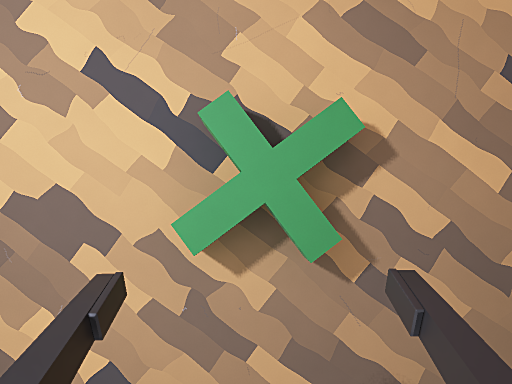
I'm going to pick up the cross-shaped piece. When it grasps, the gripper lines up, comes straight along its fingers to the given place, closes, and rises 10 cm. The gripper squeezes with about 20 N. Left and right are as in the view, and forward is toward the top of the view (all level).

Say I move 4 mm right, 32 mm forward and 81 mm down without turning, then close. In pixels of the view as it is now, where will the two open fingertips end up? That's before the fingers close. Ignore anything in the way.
(188, 196) and (334, 194)

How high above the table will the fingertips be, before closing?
37 mm

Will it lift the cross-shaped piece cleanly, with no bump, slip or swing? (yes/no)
no
